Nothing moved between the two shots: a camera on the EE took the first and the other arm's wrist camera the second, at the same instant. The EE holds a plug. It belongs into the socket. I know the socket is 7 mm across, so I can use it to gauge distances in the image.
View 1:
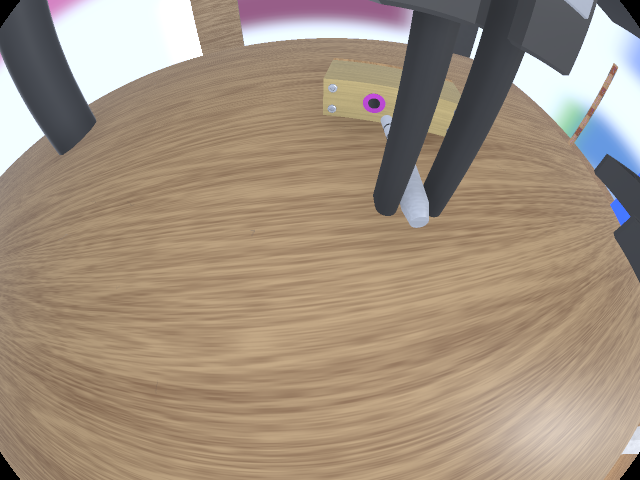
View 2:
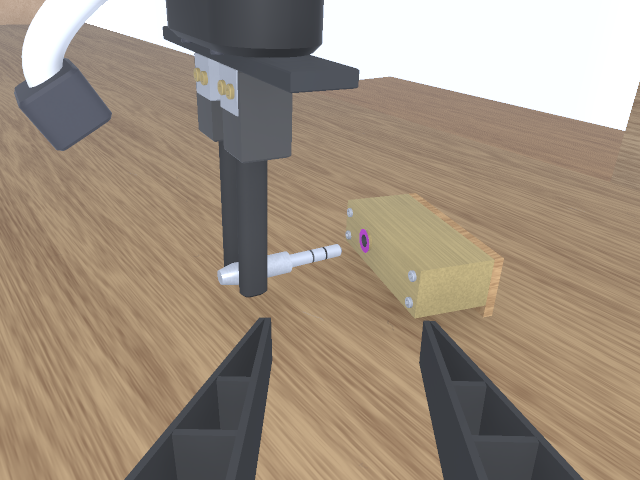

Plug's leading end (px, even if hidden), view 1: [386, 119]
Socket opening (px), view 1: [374, 103]
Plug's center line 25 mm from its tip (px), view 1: [397, 148]
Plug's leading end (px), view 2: [339, 249]
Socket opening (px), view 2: [364, 240]
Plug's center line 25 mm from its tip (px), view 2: [296, 259]
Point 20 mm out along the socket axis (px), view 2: [329, 245]
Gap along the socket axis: 17 mm
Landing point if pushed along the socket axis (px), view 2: [369, 245]
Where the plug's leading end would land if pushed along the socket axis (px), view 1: [385, 105]

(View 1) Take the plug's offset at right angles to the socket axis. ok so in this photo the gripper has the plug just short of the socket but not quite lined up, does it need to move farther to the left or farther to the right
farther to the left

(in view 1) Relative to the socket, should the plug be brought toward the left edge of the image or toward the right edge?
It should be brought toward the left edge.

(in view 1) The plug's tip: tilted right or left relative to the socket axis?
Left

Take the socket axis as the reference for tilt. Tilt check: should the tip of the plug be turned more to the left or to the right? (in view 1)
right

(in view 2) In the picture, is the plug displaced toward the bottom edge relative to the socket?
Yes

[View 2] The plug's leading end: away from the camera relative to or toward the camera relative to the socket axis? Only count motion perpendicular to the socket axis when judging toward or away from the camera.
Toward

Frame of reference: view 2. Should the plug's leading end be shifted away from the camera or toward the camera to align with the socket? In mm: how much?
Away, 6 mm

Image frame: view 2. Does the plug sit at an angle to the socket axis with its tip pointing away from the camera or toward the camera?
Away
